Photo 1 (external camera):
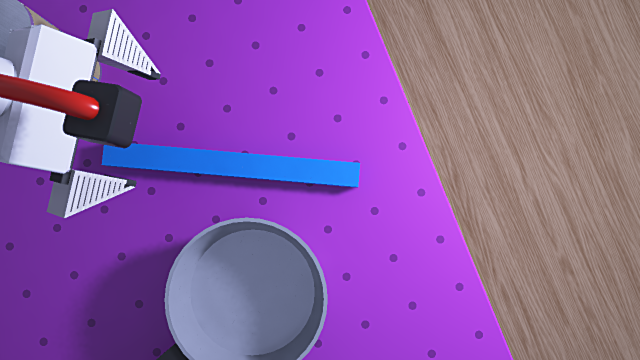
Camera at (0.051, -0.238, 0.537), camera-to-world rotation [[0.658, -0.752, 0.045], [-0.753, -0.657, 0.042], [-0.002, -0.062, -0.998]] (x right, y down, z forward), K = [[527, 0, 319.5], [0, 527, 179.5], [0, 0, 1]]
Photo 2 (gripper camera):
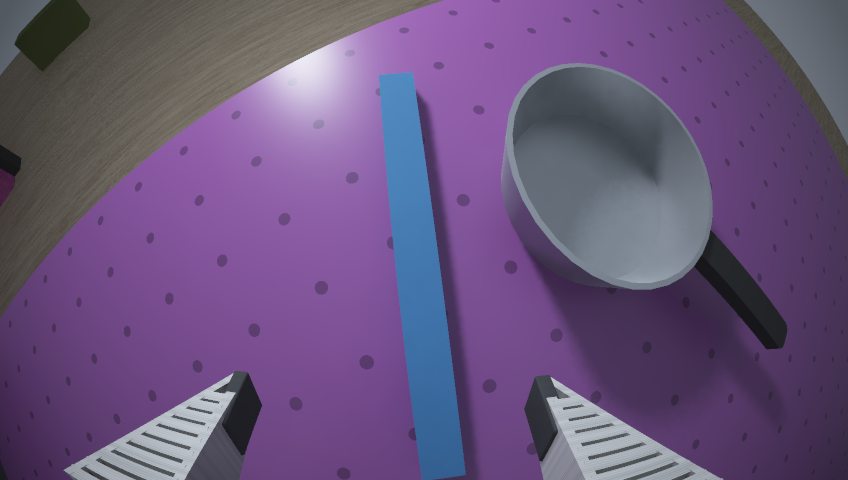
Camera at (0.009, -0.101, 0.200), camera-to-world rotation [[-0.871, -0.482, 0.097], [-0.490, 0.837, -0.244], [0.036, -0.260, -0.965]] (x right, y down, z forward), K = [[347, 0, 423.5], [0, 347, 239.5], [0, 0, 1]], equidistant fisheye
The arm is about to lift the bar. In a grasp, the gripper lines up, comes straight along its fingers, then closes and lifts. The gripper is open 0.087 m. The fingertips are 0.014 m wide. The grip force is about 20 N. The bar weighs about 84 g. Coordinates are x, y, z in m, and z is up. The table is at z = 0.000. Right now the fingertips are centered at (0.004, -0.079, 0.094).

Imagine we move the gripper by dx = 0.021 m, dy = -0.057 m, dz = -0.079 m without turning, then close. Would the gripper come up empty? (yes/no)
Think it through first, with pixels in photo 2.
Open fingertips: (338, 259) and (494, 259)
Their height above the table: 0.015 m
Way in: clear.
The fingers overlap it by 0.006 m from their tips.
Width at the pads: 0.024 m
Once gripped, the pads press on it about 10° from head-on.
Weight: about 84 g
Center of mass: (415, 255)
The pads can hold that.
Answer: no
